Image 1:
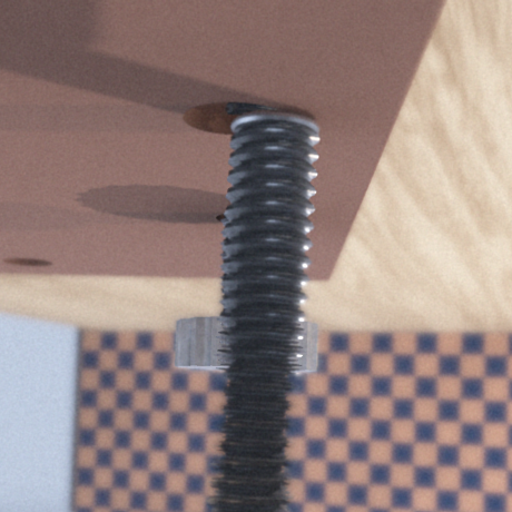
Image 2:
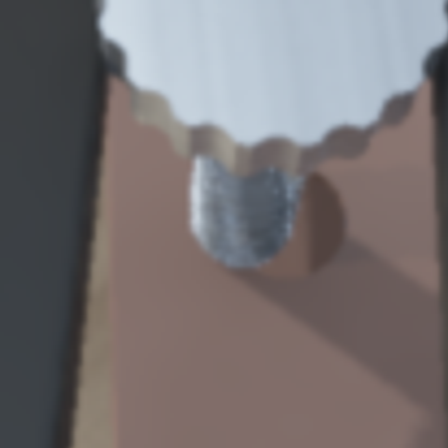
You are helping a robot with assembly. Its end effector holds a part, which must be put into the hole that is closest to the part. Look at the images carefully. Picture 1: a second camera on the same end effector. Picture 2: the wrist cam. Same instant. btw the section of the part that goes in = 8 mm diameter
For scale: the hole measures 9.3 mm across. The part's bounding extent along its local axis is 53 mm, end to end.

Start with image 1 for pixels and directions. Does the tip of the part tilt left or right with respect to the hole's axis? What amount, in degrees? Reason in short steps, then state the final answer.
Tip at [275, 123]
30 mm back along its center line: [252, 468]
If it were straight, that would be at [265, 469]
The difference has a component of 13.8 px left
At about 11.79 px/mm, that's 13.8 / 11.79 = 1.2 mm
Its tail end leans asin(1.2 / 30) = 2° that way, so its tip points right
=> right, 2°
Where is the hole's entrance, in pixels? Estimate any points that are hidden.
[235, 119]
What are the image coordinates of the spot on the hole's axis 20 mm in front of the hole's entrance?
[228, 347]
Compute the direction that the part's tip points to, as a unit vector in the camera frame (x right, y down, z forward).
[0.07, -0.99, 0.08]
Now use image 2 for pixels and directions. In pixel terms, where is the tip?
[243, 220]
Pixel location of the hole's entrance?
[288, 221]
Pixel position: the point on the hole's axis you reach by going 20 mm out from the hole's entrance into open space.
[293, 148]
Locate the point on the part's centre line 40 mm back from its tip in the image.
[266, 53]
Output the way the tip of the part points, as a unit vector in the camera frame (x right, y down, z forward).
[-0.14, 0.38, 0.91]
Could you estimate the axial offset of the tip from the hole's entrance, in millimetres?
0.3 mm
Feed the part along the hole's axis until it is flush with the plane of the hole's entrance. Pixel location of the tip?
[243, 221]
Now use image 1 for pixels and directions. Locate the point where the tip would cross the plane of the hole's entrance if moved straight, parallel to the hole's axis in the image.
[275, 120]
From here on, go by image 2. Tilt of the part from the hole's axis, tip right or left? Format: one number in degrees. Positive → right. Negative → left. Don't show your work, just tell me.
-2
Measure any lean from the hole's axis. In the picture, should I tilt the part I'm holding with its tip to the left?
No
